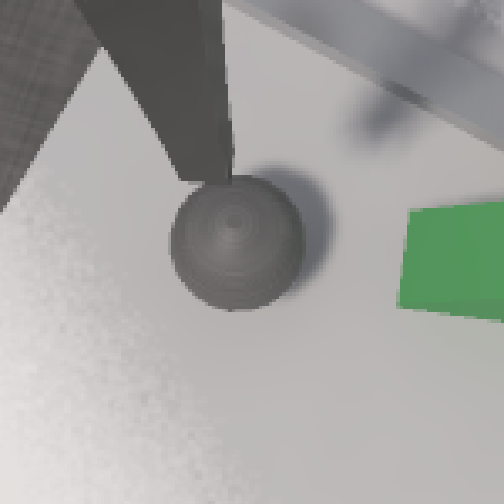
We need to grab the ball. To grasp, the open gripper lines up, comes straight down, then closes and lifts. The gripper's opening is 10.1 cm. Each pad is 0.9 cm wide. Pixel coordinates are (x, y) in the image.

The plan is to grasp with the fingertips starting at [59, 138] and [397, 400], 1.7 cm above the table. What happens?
It's held firmly, and lifts cleanly.
